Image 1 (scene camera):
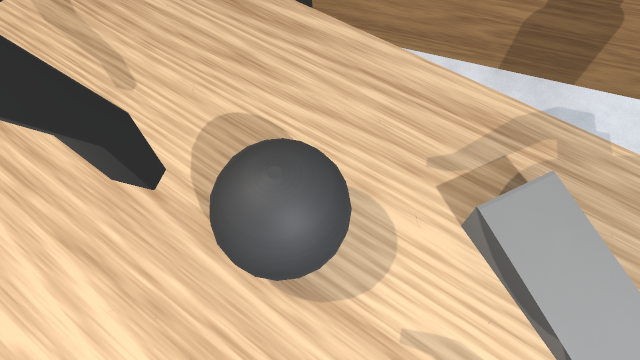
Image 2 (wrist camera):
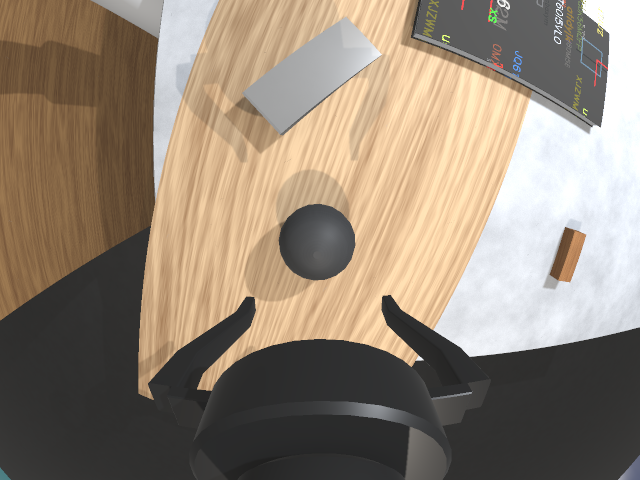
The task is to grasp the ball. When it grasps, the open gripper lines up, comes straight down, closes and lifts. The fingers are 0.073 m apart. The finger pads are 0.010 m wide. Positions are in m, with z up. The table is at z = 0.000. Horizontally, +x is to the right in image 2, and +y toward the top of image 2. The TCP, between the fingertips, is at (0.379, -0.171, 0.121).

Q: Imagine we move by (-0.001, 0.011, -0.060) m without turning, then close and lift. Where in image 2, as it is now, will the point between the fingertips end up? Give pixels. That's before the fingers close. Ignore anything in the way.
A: (316, 251)

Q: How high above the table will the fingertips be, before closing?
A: 0.061 m

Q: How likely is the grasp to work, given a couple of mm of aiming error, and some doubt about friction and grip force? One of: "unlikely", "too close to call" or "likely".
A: unlikely
